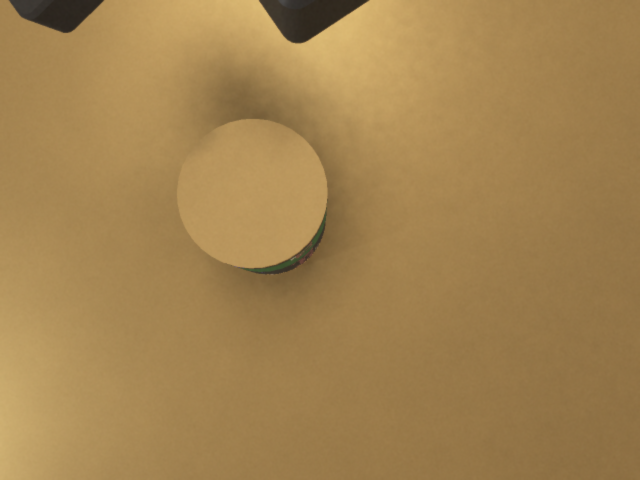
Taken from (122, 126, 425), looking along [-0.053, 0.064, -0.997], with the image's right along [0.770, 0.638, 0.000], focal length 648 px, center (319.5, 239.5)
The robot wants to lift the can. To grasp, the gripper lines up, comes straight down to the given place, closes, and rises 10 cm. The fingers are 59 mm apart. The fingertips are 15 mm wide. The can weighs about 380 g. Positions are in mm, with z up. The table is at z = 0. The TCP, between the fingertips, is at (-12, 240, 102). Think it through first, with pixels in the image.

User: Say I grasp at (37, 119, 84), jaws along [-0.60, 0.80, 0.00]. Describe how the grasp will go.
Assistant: Open fingertips: (184, 258) and (191, 148)
Their height above the table: 84 mm
Way in: clear.
The fingers overlap it by 26 mm from their tips.
They meet a corner or a slope.
That's too steep for friction to hold.
Answer: It slips out as the fingers close.
